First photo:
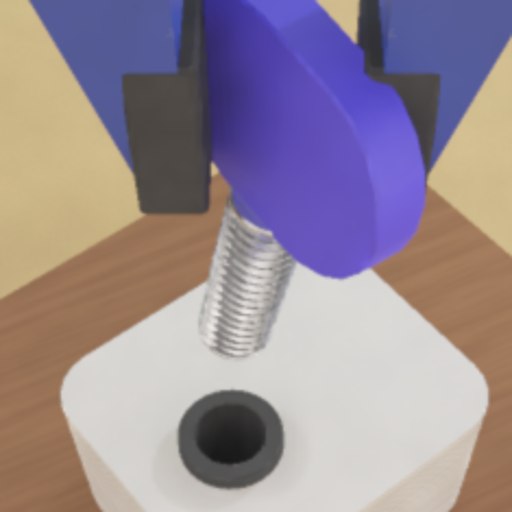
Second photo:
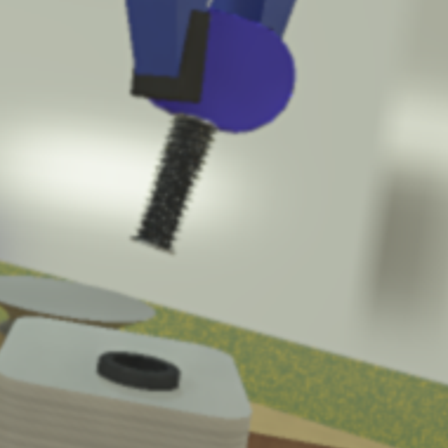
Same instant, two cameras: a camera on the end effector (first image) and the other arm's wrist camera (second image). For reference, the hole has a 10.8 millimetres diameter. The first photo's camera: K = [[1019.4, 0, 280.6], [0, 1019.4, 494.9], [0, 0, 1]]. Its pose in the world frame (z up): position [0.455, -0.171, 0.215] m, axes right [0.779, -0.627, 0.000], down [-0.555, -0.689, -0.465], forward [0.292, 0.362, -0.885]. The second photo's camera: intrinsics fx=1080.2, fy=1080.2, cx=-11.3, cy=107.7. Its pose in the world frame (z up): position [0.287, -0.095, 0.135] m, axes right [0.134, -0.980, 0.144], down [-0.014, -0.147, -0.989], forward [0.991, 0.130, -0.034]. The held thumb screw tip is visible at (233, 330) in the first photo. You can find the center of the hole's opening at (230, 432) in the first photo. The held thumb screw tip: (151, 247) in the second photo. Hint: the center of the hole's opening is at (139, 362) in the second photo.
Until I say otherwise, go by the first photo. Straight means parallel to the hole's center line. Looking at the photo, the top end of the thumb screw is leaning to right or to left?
right

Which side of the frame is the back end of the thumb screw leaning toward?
Right

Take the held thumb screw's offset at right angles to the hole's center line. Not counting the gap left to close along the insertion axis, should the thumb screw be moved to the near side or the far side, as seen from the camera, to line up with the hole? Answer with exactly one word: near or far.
near

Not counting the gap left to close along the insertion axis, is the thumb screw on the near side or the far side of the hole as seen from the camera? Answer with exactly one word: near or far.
far

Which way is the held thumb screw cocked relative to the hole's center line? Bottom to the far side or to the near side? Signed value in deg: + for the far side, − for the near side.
5

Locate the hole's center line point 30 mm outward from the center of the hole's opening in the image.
(219, 308)

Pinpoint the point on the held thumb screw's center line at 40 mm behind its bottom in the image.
(299, 111)

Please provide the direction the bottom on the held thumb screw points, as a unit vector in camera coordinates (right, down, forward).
[-0.20, 0.39, 0.90]

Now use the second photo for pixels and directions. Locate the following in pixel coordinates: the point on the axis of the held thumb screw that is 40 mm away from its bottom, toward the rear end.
(217, 57)

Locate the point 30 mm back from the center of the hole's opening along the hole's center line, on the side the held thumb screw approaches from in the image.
(162, 211)

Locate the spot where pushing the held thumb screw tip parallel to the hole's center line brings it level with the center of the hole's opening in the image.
(135, 358)

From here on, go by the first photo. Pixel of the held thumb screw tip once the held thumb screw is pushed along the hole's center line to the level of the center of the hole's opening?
(239, 419)
